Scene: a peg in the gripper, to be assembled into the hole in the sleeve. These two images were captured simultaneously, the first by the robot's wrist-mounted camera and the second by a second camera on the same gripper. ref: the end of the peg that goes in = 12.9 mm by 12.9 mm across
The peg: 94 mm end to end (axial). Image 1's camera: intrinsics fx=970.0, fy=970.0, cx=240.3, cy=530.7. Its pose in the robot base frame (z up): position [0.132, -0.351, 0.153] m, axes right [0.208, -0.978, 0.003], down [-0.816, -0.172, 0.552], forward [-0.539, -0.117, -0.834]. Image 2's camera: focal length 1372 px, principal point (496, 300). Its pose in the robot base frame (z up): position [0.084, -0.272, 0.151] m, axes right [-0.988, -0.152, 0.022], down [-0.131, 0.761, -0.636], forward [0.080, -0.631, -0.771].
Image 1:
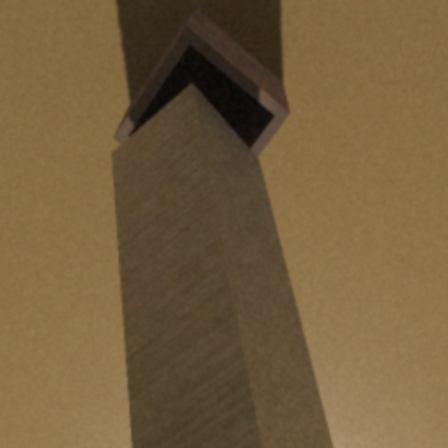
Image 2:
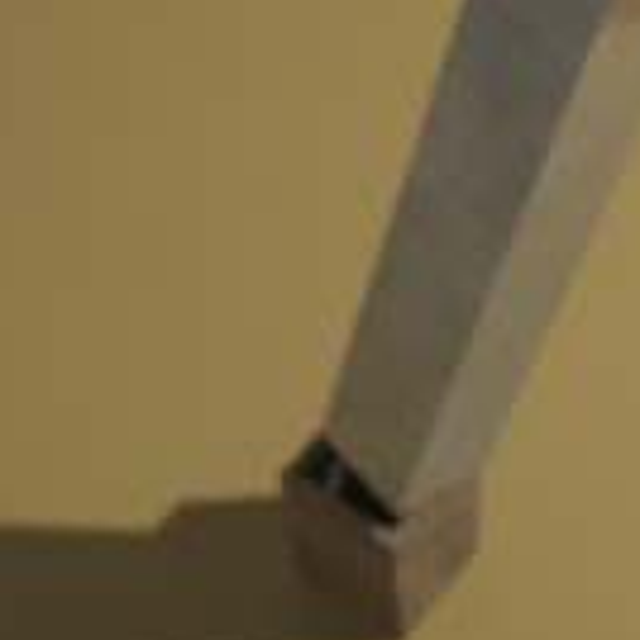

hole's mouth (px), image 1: (201, 125)
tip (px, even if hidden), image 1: (185, 153)
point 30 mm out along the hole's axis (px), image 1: (191, 187)
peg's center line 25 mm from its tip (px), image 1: (205, 274)
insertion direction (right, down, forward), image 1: [0.00, -0.55, 0.83]
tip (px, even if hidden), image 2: (401, 452)
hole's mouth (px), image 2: (380, 460)
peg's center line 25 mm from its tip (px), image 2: (467, 287)
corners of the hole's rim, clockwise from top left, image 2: (369, 392), (463, 448), (392, 533), (295, 472)
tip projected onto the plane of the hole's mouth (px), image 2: (403, 473)
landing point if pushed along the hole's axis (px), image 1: (187, 146)
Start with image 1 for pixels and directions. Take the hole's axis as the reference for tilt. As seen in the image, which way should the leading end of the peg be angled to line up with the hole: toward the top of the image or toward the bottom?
bottom
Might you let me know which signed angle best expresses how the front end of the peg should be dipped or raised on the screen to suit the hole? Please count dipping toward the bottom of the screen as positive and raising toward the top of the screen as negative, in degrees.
+16°
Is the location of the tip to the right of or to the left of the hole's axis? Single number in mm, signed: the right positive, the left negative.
-1.8
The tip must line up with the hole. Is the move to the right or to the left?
right
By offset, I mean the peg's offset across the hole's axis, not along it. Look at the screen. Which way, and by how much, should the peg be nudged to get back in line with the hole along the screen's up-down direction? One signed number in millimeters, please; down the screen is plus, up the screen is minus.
-2.4 mm
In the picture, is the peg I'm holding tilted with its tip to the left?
Yes
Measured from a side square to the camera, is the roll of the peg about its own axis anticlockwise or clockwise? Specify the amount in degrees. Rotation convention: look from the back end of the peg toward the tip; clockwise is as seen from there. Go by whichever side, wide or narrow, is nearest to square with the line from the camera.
32 deg anticlockwise
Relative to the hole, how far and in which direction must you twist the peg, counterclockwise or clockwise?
Twist it 13° counterclockwise.
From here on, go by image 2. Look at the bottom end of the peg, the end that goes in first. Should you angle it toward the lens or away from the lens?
away
